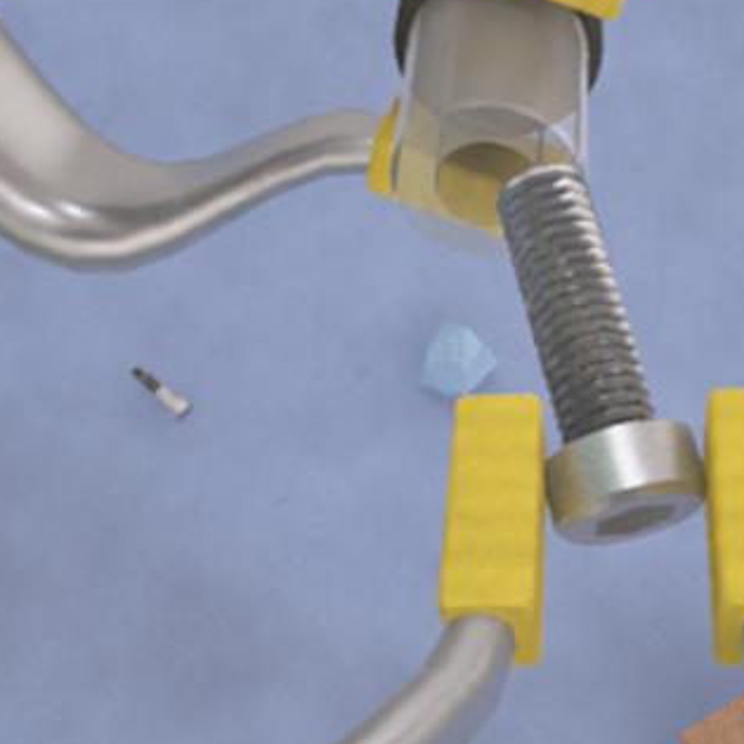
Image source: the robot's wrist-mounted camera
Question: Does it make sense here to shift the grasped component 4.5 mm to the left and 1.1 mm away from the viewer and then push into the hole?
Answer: Not yet. Tilt the grasped component's back end 16.6° to the left and 15.2° toward the viewer, pivoting on its tip. Then make that move, and guide it straight in.
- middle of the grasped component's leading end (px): (540, 190)
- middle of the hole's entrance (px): (487, 185)
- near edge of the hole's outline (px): (489, 142)
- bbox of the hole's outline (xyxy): [434, 142, 540, 226]
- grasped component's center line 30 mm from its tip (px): (634, 518)
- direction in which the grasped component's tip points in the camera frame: [-0.24, -0.93, 0.29]
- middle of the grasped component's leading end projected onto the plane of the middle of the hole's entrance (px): (540, 178)
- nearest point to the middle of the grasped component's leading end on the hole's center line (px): (486, 197)
